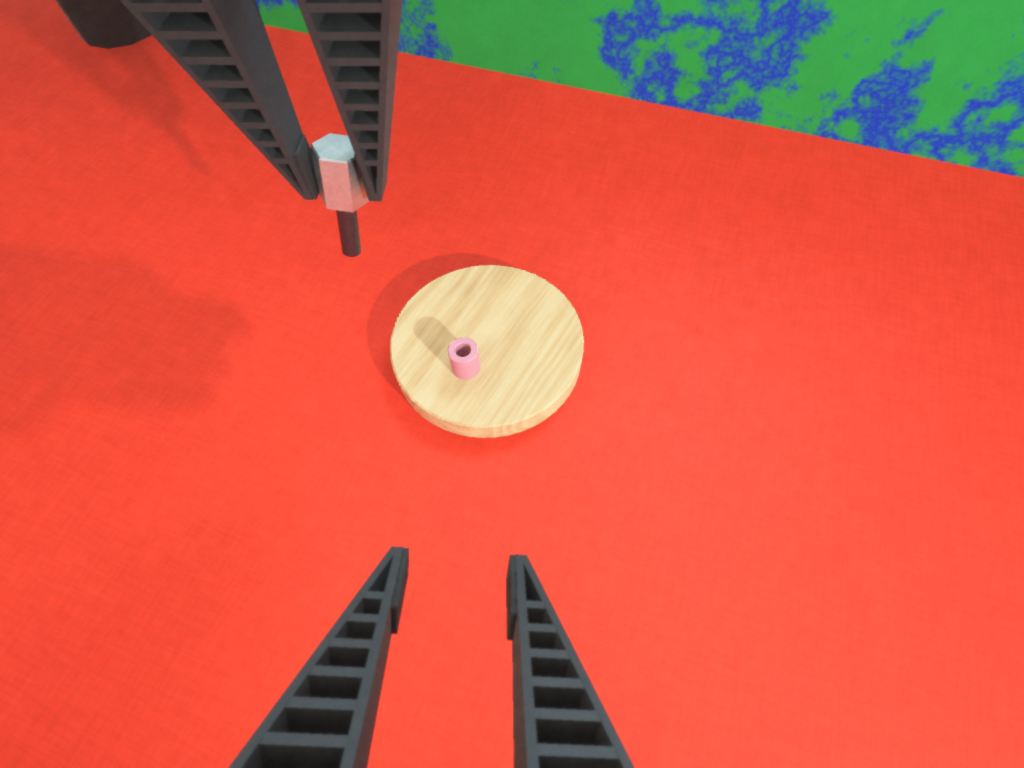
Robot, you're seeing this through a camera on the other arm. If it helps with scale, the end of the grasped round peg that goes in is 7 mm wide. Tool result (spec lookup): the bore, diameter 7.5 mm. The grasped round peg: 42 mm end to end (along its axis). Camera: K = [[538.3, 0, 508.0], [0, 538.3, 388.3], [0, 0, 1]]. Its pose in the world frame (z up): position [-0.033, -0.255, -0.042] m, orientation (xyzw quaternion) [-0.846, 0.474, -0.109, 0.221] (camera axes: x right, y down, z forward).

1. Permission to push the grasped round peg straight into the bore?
Not yet. Swing the grasped round peg's top 11 degrees to the left and 4 degrees toward the viewer, pivoting on its lower end. Shift the grasped round peg 33 mm to the right and 15 mm toward the viewer. Then push it straight in.
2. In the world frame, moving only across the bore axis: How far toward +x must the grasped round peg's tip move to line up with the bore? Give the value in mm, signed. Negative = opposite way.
16
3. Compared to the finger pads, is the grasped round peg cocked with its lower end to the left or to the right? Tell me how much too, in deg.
9 degrees left
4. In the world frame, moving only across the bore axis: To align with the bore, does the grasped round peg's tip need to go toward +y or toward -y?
-y
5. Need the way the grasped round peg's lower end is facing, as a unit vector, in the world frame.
[-0.19, 0.07, -0.98]
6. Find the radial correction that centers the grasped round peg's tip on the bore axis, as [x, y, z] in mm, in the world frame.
[15.6, -32.3, 0.0]
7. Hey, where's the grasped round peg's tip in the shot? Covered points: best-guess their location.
(351, 252)
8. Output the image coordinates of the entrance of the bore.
(462, 349)
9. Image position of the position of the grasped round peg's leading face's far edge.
(350, 248)
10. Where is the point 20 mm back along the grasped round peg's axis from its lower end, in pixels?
(346, 207)
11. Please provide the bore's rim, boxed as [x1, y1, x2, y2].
[455, 343, 470, 356]
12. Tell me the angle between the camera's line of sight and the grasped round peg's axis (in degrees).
49
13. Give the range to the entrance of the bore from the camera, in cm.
25.6 cm
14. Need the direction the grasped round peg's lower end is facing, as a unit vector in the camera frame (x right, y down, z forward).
[-0.13, 0.58, 0.81]
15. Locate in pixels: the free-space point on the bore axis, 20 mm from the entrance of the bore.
(458, 325)
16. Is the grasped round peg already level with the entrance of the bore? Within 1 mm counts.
No
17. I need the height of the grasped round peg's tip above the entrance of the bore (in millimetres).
62
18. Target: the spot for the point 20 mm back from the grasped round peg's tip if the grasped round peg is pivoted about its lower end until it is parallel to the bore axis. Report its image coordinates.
(335, 211)
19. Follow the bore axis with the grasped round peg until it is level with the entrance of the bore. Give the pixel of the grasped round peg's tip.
(388, 343)
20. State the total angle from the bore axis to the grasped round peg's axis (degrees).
12
